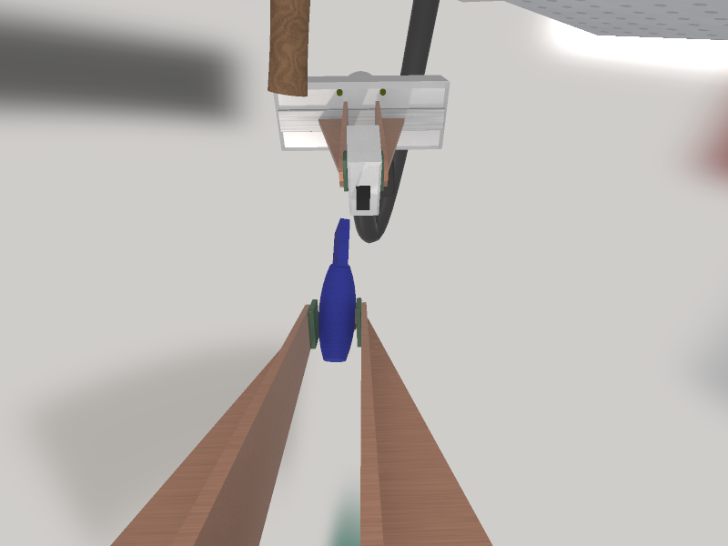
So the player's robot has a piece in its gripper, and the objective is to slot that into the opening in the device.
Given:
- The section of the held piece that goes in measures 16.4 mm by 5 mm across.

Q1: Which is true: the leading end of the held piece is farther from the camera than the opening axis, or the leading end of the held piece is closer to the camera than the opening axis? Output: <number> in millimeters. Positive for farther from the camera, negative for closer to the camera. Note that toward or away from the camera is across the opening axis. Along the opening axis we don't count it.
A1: +5.4
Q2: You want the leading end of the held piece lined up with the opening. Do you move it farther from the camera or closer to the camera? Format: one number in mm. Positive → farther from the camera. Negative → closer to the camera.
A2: -5.4
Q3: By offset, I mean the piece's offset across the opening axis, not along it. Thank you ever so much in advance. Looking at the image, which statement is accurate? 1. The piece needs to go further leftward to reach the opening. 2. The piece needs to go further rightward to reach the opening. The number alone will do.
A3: 2
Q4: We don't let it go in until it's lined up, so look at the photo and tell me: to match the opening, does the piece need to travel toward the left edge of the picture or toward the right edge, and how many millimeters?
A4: Toward the right edge, 11.3 mm
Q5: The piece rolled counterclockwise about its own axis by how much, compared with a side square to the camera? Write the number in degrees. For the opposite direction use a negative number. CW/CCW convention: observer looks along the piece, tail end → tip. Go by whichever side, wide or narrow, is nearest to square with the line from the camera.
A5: -9.4
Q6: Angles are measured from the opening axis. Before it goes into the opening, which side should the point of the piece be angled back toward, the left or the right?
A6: It should be angled back toward the left.
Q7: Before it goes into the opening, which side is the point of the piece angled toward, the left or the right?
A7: It's angled toward the right.
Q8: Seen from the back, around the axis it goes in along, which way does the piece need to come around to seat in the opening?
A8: Counterclockwise
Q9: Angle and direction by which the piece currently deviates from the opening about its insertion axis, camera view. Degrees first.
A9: 14.0° clockwise
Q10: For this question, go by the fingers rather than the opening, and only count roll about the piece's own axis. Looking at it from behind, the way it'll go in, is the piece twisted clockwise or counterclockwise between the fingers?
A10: clockwise
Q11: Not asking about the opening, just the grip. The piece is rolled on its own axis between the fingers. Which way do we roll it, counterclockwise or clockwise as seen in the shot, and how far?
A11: Counterclockwise, 15.2°
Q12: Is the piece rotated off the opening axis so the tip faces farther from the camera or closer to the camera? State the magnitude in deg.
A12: 8.5° closer
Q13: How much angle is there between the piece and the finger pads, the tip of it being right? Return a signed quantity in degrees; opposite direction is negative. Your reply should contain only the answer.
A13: +3.4
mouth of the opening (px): (363, 198)
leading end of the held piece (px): (342, 226)
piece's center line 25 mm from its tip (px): (339, 270)
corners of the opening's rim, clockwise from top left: (355, 185), (370, 185), (369, 210), (356, 210)
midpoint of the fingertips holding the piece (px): (337, 315)
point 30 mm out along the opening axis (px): (365, 245)
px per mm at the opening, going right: 1.9
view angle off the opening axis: 47.7°
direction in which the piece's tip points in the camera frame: [0.03, -0.93, 0.37]
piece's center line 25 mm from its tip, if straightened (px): (342, 267)
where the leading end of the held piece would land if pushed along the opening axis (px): (342, 205)
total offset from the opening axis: 12.5 mm
